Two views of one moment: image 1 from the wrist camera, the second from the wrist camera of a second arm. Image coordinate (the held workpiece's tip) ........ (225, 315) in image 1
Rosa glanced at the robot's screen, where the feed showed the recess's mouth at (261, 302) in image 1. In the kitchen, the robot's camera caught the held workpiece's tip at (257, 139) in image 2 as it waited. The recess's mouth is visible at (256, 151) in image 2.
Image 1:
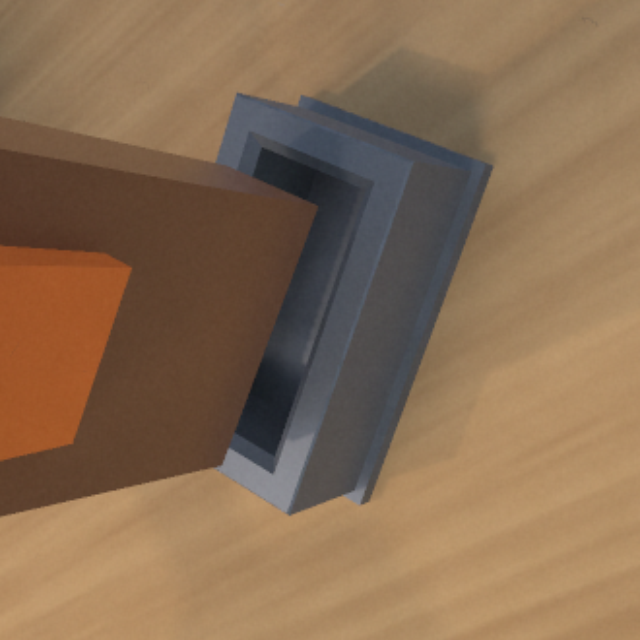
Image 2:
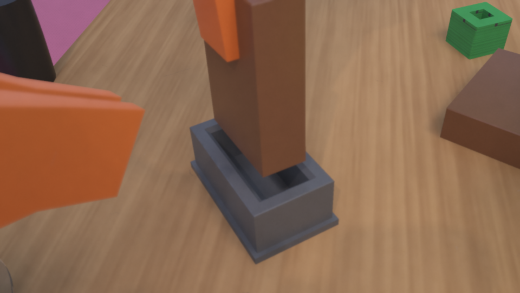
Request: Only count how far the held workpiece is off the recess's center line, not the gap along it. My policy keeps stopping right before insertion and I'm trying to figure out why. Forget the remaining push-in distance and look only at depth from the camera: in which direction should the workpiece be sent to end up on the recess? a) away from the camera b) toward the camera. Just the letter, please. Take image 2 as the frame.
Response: a
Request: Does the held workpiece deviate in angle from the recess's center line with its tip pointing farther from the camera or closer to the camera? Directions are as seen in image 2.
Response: Closer
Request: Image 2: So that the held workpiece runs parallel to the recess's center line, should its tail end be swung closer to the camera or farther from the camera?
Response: Closer
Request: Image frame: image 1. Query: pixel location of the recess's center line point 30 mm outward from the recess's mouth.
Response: (139, 310)
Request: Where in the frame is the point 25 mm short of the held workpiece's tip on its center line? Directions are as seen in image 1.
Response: (123, 316)
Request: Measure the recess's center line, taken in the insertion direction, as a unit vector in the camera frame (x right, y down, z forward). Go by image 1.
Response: [0.53, -0.04, 0.85]
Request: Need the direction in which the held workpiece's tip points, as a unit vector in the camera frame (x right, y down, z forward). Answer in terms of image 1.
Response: [0.49, 0.00, 0.87]
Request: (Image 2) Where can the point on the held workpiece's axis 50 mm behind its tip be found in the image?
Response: (248, 24)
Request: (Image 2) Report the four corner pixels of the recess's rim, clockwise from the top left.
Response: (210, 129), (253, 113), (309, 176), (261, 197)
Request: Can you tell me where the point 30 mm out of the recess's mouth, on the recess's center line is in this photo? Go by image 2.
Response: (252, 93)
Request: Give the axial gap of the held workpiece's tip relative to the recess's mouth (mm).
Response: 8.3 mm
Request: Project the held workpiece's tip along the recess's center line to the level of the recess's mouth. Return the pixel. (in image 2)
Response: (258, 154)
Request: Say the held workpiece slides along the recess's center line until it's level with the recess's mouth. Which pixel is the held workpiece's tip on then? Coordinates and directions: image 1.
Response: (255, 313)
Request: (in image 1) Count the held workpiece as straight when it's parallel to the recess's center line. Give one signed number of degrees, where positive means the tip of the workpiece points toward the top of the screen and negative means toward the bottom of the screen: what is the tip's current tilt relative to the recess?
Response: -2.2
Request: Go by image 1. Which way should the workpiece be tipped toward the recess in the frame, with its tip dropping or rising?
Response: rising
